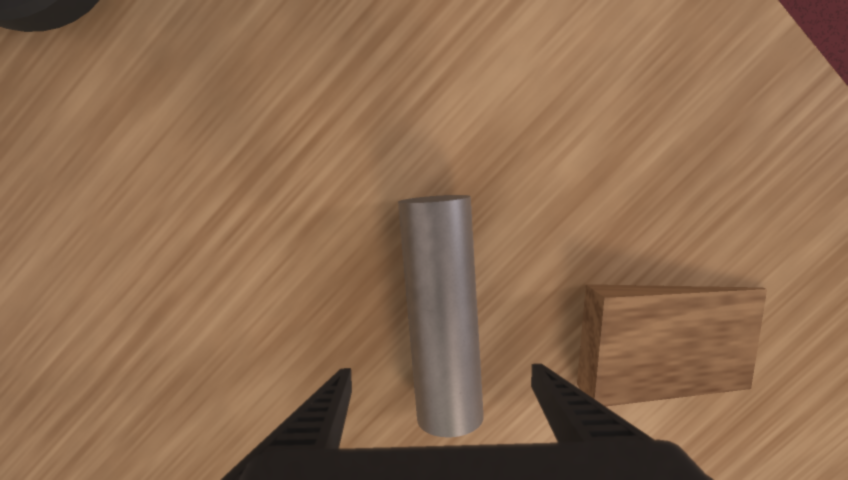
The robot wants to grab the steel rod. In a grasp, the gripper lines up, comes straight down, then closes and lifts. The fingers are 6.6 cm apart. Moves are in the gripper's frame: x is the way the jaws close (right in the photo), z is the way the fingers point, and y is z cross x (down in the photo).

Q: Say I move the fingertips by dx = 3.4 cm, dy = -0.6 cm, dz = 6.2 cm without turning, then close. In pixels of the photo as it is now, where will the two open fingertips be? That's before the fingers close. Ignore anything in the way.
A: (436, 308) and (567, 305)

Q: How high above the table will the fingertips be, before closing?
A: 0.6 cm

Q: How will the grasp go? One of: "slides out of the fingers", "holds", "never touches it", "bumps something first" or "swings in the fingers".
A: bumps something first

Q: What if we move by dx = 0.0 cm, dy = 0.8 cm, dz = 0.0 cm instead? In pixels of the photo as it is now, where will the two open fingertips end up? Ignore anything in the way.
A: (353, 400) and (531, 396)

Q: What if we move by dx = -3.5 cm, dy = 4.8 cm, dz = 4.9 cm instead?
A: (295, 425) and (430, 421)

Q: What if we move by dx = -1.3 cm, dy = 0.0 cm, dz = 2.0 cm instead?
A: (327, 356) and (487, 352)
